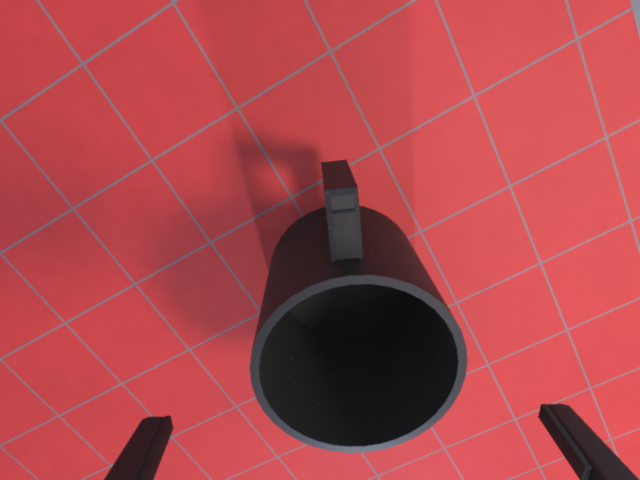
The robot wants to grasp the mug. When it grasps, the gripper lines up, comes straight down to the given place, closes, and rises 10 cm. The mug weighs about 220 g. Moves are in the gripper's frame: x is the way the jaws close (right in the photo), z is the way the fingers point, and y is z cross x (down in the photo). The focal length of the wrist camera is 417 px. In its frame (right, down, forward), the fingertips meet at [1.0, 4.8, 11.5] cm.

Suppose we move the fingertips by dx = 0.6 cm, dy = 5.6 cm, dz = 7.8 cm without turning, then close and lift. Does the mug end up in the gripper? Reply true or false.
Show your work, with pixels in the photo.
Open fingertips: [250, 386] and [453, 379]
Their height above the table: 4.9 cm
Way in: clear.
The fingers overlap it by 3.6 cm from their tips.
They meet a corner or a slope.
That's too steep for friction to hold.
Answer: false

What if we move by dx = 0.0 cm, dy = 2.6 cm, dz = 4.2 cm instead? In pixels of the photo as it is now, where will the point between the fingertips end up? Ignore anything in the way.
[344, 385]

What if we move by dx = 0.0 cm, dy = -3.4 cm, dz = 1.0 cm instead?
[354, 287]

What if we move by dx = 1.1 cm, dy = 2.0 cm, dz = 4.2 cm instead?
[372, 370]
